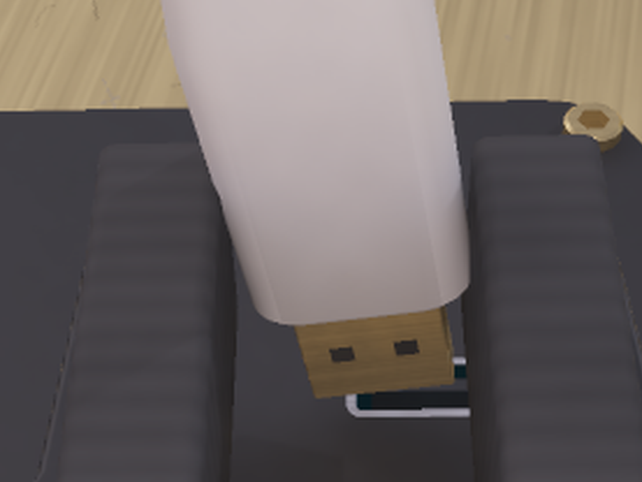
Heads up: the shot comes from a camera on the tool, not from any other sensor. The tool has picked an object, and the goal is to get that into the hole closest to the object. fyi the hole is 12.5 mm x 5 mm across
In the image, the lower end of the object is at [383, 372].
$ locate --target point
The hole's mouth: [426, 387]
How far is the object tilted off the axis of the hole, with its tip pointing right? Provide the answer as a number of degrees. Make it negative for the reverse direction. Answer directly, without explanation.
9
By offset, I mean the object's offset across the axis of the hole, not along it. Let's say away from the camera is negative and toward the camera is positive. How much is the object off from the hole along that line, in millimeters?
+2.0 mm
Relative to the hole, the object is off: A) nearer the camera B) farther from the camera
A
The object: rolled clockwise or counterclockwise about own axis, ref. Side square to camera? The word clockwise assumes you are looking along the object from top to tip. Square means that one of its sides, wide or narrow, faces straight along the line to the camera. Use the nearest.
Clockwise
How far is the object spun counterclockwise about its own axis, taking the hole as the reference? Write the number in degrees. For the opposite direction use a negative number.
0
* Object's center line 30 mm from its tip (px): [322, 114]
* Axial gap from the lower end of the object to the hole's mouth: 4.4 mm
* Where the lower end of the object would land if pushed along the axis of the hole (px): [383, 403]
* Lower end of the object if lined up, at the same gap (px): [427, 355]
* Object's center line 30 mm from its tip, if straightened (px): [387, 106]
